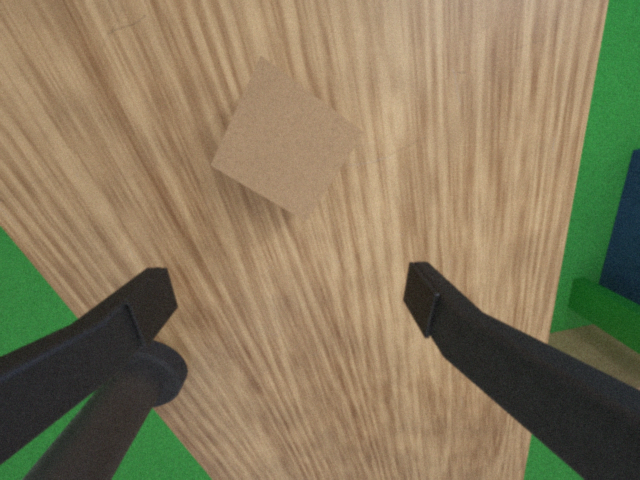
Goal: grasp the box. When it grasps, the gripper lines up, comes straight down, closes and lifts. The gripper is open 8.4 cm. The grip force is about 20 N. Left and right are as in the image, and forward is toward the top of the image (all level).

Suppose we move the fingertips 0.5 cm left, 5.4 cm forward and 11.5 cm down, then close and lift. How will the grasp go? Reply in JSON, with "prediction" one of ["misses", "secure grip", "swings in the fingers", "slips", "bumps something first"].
{"prediction": "bumps something first"}

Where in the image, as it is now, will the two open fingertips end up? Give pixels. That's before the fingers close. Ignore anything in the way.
(231, 128) and (349, 129)

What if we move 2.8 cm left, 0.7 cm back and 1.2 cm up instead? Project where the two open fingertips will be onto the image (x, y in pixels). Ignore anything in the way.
(70, 329) and (332, 321)

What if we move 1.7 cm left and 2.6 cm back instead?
(144, 344) and (355, 336)
